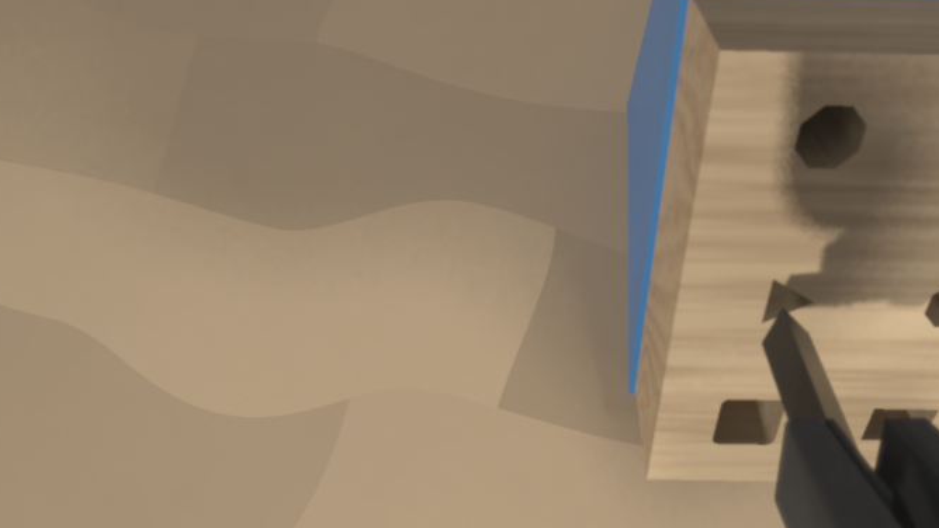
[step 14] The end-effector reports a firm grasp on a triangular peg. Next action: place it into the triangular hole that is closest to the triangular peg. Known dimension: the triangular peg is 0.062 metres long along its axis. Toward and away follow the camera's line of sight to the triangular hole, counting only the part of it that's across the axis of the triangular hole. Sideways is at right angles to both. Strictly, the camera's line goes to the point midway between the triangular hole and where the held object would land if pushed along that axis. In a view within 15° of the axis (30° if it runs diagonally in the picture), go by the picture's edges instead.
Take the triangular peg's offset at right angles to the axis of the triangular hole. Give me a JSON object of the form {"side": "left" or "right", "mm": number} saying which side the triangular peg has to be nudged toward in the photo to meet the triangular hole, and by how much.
{"side": "right", "mm": 1.5}
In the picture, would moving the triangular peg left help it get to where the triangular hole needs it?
No
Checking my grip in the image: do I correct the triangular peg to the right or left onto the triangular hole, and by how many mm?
Right, 1.5 mm
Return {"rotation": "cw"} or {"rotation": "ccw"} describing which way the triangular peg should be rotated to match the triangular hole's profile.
{"rotation": "ccw"}
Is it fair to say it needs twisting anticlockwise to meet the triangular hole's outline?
Yes
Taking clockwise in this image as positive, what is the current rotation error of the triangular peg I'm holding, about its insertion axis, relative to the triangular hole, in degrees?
+13°
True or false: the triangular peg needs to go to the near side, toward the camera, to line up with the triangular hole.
False
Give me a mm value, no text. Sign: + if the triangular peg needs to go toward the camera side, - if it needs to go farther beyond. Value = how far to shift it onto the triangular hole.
-2.1
